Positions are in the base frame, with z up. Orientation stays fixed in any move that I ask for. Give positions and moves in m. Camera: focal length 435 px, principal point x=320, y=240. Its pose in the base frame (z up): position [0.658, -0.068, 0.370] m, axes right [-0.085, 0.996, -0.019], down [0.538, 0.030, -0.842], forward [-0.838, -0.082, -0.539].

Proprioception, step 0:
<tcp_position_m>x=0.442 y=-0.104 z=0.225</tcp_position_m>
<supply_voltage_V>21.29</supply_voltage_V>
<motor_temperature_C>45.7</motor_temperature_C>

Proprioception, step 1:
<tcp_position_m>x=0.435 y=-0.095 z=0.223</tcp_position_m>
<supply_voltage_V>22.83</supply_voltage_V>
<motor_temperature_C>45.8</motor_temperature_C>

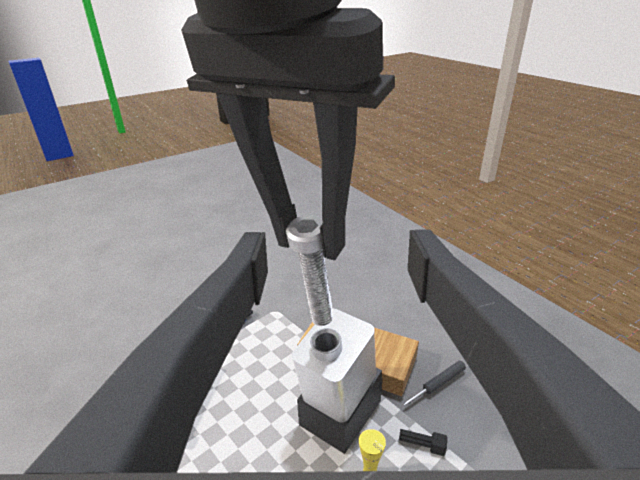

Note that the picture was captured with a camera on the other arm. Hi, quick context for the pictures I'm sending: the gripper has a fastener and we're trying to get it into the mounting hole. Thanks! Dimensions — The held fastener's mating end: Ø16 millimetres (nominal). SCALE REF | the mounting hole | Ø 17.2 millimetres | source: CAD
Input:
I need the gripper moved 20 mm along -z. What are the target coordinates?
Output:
x=0.435 y=-0.095 z=0.203

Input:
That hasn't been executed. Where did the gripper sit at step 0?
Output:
x=0.442 y=-0.104 z=0.225

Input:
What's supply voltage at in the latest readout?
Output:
22.83 V

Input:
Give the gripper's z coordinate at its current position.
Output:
0.223
